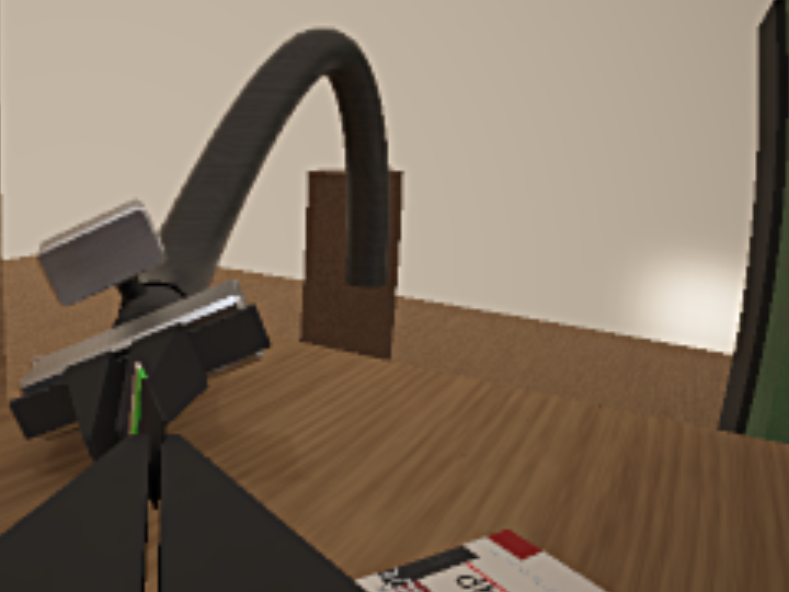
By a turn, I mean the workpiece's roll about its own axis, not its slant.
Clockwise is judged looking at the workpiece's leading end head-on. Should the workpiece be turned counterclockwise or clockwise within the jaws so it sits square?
clockwise
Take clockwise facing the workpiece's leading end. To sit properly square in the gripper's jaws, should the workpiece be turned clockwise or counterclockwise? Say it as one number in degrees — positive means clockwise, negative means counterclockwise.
4.5
